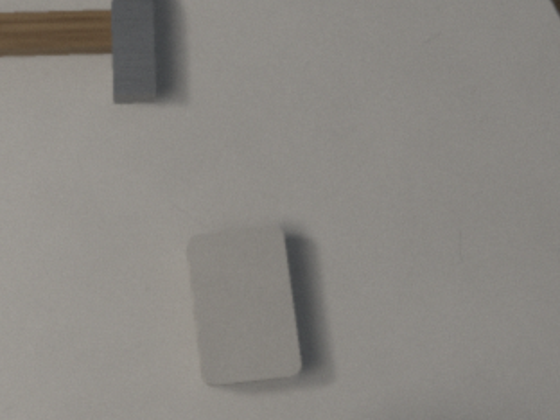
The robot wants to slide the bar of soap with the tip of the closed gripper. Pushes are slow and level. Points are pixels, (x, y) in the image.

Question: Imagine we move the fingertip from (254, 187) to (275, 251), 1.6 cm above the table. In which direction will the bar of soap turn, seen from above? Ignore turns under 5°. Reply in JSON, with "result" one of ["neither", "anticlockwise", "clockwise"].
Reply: {"result": "clockwise"}
